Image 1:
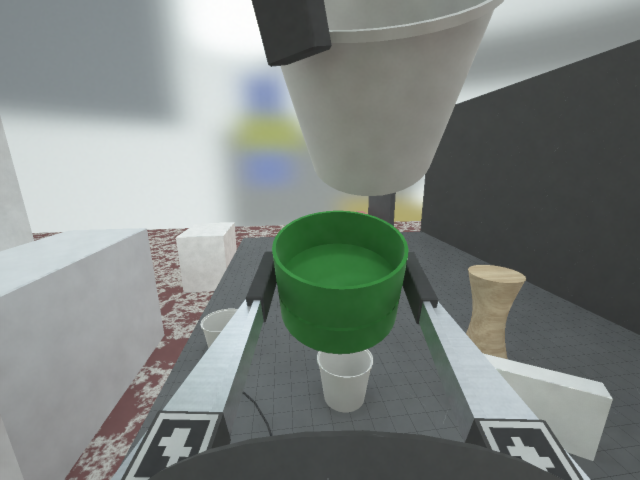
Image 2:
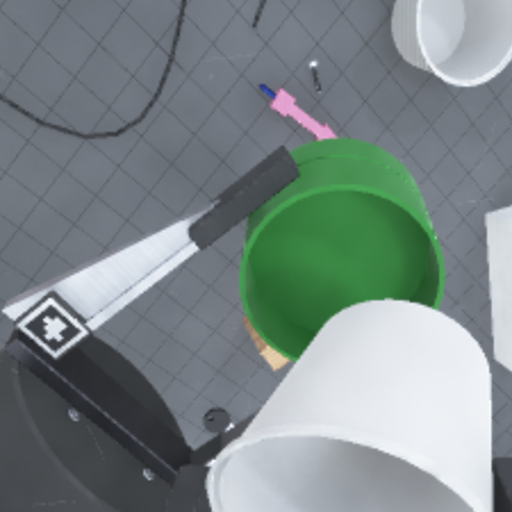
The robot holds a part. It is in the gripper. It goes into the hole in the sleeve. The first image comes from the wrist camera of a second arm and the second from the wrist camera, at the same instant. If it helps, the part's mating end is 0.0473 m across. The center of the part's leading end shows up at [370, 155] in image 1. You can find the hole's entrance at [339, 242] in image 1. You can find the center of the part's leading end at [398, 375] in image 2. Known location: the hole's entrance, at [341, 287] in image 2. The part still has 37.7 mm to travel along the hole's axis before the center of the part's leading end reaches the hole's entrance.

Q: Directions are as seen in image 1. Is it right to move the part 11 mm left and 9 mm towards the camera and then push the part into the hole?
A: No. Swing the part's tail end 3 degrees right and 19 degrees away from the camera, pivoting on its leading end. Then make that move, and push it straight in.

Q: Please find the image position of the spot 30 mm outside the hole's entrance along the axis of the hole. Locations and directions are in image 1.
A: [340, 181]

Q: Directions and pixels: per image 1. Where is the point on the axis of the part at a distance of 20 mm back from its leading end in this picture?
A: [371, 107]

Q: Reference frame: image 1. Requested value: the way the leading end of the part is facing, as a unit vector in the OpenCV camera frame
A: [0.11, 0.60, 0.79]

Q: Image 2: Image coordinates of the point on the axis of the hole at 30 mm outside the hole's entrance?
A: [346, 342]

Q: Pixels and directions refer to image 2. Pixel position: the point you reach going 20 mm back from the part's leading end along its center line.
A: [381, 429]

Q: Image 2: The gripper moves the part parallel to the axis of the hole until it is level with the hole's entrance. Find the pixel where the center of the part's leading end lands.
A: [385, 303]

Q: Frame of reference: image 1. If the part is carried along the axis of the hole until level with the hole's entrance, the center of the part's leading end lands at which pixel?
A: [364, 233]

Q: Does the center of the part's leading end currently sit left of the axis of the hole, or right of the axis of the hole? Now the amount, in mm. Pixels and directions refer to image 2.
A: 12 mm right

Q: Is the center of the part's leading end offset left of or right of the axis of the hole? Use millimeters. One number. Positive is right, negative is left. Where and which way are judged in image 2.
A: 12
